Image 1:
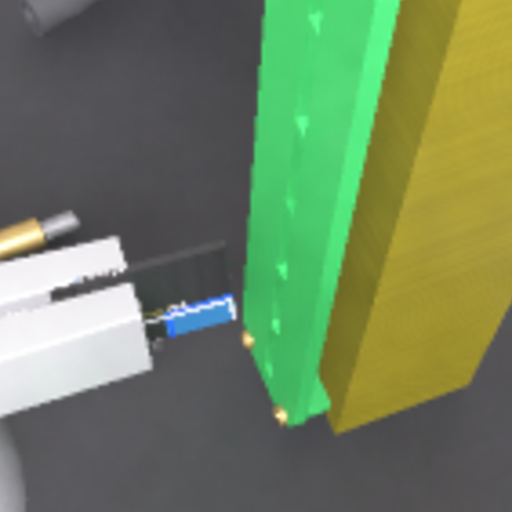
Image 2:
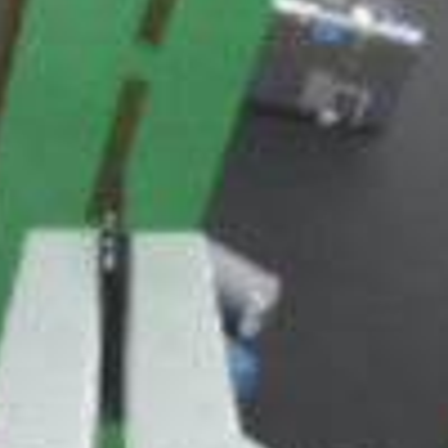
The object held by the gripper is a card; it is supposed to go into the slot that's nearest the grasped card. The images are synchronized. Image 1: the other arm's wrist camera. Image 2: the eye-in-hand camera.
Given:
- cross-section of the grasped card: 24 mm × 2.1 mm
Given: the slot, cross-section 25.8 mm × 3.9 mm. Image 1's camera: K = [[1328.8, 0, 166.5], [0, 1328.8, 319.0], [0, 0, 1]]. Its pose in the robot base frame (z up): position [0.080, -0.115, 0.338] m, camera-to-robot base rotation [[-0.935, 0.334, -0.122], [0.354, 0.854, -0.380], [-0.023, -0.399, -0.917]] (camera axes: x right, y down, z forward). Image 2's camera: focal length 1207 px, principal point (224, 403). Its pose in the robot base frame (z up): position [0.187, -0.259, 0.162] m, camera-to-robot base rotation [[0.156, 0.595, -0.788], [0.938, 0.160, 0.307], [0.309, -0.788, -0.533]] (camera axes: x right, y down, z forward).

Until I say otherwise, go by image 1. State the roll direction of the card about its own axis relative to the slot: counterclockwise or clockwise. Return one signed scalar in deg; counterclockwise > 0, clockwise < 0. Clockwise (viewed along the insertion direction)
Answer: 15
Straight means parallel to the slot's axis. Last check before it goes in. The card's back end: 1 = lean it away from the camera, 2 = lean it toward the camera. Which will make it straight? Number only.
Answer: 2
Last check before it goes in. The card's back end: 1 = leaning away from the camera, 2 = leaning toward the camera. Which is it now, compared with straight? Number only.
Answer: 1
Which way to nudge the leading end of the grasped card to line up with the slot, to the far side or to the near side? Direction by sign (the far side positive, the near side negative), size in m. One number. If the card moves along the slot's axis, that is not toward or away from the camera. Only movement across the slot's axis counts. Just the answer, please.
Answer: -0.0041
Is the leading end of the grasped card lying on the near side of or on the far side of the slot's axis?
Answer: Far side
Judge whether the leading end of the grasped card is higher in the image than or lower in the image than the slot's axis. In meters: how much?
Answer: Lower, 0.0027 m
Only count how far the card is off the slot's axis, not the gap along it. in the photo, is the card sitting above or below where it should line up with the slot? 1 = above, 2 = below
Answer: 2
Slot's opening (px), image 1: (284, 247)
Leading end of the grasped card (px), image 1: (229, 280)
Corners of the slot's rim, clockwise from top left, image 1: (284, 210), (292, 226), (284, 281), (277, 266)
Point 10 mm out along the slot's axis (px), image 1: (240, 262)
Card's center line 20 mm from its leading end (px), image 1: (138, 304)
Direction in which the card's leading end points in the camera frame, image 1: [0.96, -0.26, 0.05]
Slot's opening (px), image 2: (114, 156)
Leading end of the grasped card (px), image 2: (118, 225)
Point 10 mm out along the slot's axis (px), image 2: (120, 186)
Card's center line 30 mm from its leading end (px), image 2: (114, 340)
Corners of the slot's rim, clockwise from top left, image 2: (124, 74), (150, 80), (105, 232), (81, 227)
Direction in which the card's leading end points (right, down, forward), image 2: [-0.05, -0.60, 0.80]
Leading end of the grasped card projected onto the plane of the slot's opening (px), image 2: (111, 186)
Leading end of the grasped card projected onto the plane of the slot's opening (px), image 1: (284, 260)
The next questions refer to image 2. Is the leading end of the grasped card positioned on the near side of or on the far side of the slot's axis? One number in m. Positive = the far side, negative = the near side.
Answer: 0.0048
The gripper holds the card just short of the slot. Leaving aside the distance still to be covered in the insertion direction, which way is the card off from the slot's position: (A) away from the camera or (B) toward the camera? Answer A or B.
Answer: A
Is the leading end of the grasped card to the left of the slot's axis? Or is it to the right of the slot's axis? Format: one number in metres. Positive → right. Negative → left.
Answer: -0.0013
